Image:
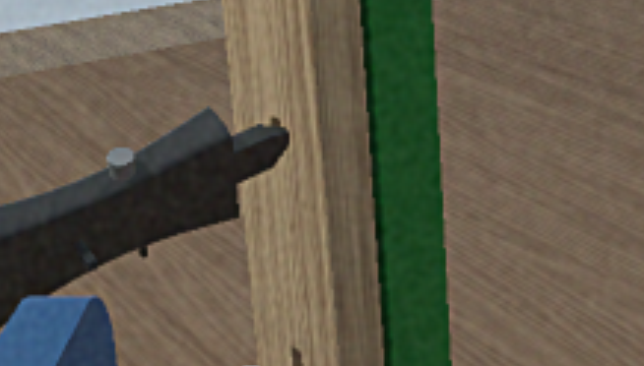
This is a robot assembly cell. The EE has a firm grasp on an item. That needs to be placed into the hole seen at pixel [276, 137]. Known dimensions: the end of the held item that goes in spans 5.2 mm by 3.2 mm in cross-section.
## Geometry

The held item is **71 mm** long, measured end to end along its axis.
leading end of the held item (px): [286, 135]
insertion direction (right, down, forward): [0.89, -0.22, 0.39]
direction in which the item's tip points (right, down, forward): [0.83, -0.42, 0.37]
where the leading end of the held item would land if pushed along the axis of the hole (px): [381, 116]
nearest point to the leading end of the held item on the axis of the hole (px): [193, 153]
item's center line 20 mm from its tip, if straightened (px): [117, 168]
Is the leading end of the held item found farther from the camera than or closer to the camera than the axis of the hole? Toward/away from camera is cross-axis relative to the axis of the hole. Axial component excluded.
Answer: closer
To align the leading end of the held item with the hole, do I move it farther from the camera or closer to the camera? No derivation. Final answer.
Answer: farther
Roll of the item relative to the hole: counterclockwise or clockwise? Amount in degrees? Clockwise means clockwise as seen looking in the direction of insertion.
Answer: Can't tell exactly from this view: probably between 35.0° clockwise and 5.0° clockwise. I'd look again from closer, or from another side.
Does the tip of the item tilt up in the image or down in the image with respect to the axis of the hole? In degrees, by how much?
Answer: 12.1° up
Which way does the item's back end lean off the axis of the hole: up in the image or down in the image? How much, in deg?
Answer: 12.1° down
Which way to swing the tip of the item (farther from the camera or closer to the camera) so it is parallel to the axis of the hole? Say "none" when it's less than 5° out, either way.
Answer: none
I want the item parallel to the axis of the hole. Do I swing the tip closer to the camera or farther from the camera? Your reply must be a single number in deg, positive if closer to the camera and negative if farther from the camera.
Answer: 0.4
